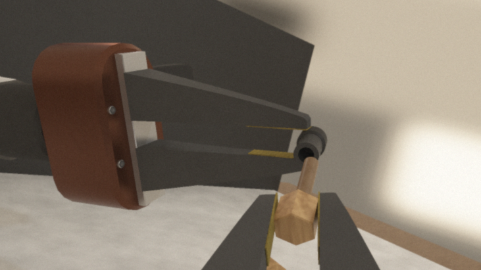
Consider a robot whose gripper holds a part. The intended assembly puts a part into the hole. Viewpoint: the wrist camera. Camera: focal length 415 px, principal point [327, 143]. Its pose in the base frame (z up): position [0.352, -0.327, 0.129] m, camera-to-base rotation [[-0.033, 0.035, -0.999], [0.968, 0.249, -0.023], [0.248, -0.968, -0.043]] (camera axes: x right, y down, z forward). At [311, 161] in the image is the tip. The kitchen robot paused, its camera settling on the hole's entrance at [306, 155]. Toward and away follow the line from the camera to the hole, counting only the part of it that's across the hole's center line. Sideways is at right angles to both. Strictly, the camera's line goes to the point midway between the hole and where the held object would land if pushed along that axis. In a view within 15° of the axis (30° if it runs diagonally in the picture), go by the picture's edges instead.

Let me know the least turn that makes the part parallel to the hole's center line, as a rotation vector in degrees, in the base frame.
[-1, -19, -2]
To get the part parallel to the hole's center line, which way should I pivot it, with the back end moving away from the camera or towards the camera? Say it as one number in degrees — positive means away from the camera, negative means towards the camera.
-18
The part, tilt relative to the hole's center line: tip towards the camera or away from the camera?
towards
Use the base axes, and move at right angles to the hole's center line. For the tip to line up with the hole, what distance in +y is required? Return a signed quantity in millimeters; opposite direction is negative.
-4.6
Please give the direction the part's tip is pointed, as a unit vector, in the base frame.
[-0.83, -0.04, 0.56]
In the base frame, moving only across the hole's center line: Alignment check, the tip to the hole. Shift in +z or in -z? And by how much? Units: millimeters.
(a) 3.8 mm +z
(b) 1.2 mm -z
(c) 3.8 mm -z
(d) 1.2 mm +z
c
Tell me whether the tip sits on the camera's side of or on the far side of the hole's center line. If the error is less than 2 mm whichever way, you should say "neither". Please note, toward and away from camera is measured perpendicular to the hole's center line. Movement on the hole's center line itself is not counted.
camera's side
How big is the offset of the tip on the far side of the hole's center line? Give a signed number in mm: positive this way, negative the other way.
-4.6
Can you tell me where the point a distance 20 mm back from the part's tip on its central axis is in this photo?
[304, 190]
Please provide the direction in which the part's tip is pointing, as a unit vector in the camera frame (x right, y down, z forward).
[0.13, -0.58, 0.81]
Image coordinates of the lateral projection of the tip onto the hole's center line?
[300, 167]
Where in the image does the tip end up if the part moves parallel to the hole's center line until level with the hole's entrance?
[316, 150]
